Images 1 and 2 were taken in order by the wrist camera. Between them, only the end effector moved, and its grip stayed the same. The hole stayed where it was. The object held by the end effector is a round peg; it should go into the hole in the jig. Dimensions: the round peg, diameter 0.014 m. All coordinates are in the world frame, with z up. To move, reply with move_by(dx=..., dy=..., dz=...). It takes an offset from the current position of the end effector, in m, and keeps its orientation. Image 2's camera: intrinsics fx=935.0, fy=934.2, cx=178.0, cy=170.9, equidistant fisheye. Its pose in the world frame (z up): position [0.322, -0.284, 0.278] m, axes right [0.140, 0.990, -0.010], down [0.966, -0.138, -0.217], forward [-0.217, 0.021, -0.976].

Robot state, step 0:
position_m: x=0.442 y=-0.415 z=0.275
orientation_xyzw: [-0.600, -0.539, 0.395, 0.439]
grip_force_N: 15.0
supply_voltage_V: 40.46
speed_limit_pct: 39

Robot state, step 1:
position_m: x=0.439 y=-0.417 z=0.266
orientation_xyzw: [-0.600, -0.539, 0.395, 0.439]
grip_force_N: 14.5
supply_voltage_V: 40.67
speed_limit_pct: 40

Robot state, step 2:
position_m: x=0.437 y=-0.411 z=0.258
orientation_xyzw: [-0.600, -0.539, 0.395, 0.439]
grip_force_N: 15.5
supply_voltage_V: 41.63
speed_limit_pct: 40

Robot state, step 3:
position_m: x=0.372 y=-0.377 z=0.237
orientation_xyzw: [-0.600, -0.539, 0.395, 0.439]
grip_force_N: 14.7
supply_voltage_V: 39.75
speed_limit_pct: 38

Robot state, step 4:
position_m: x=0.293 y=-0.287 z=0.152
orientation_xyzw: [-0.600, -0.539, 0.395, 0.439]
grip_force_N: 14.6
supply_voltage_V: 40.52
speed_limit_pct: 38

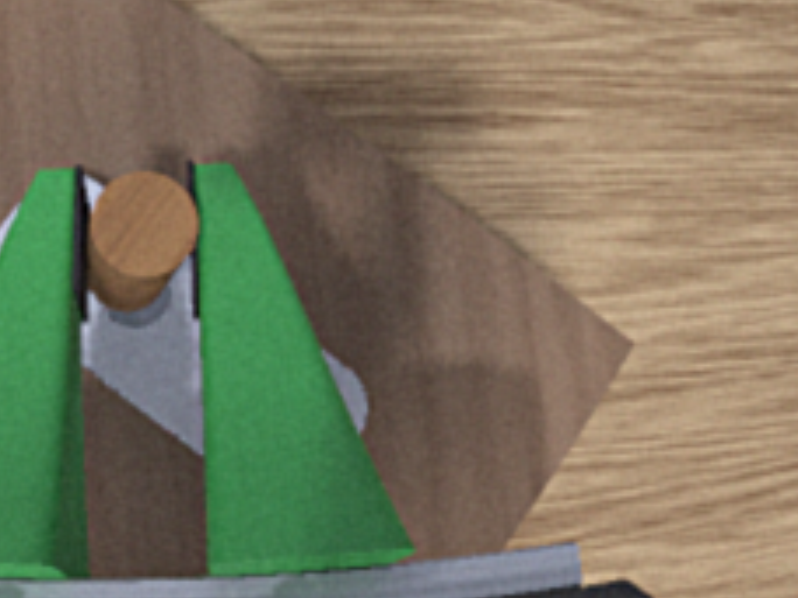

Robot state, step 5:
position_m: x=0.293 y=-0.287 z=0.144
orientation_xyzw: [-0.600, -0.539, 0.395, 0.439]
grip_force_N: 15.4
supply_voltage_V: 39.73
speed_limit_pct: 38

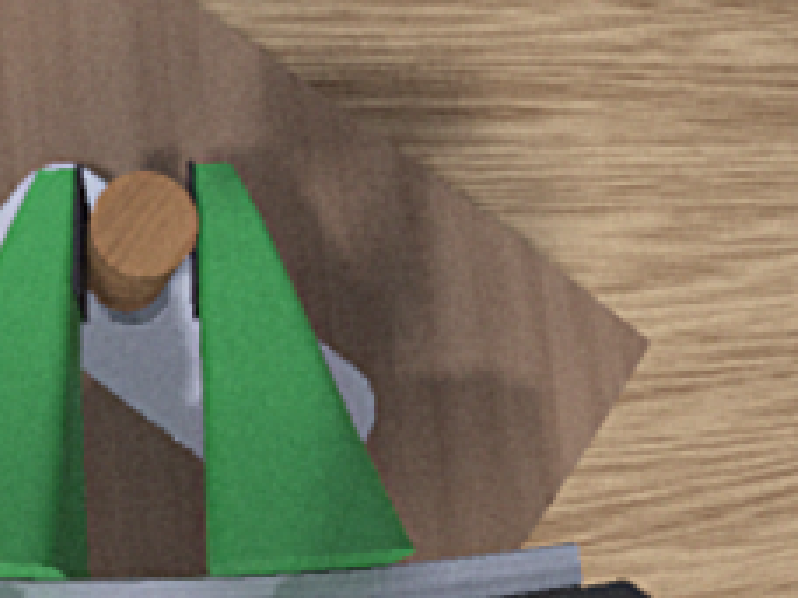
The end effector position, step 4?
x=0.293 y=-0.287 z=0.152
